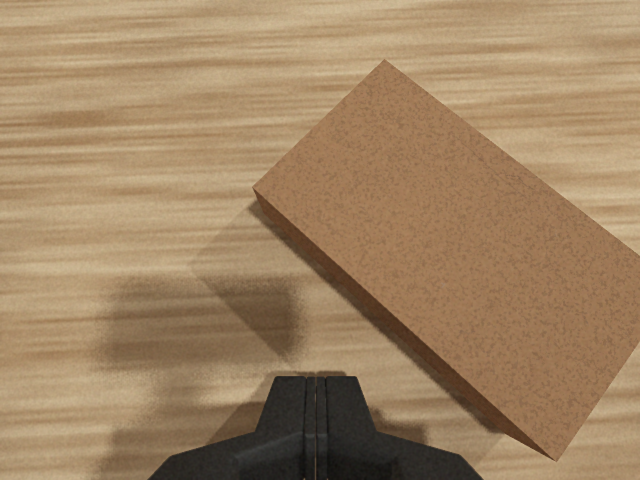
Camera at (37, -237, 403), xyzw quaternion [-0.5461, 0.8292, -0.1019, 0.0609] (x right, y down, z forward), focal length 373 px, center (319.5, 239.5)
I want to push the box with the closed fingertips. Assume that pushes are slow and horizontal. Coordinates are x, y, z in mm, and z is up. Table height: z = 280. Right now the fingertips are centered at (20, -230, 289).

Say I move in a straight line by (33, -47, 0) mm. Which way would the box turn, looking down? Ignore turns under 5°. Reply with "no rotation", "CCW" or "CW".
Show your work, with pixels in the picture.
The push goes from (315, 397) to (411, 231).
In the picture, it goes mostly up.
The center of mass is at (444, 244). Projected to the push's height, it's at (440, 247).
The push's line passes left of the center of mass.
Pushing up, left of the center of mass, turns it clockwise.
Answer: CW
